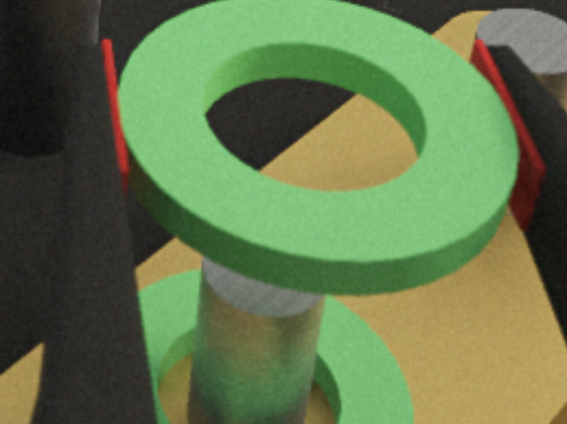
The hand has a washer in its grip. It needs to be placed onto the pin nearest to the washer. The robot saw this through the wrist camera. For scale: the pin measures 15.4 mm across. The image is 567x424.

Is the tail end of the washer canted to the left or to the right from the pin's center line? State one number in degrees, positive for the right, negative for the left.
+1
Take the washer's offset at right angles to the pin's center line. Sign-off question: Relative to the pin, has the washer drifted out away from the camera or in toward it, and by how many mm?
In toward the camera, 4.3 mm
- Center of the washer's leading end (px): (306, 148)
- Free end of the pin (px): (265, 266)
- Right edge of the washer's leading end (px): (507, 187)
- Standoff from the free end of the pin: 0.0244 m
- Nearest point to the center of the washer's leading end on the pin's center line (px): (285, 117)
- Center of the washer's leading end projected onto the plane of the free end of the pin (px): (284, 298)
